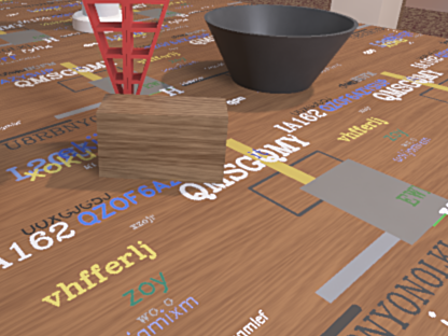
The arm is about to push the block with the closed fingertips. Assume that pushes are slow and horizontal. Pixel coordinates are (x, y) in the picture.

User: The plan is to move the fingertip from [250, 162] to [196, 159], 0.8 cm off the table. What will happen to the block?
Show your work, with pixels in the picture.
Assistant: In the picture, it goes mostly left.
The center of mass is at [162, 137]. Projected to the push's height, it's at [162, 157].
The push's line passes through the center of mass.
Pushing left, through the center of mass, slides it with almost no turn.
Answer: It slides along with almost no turn.
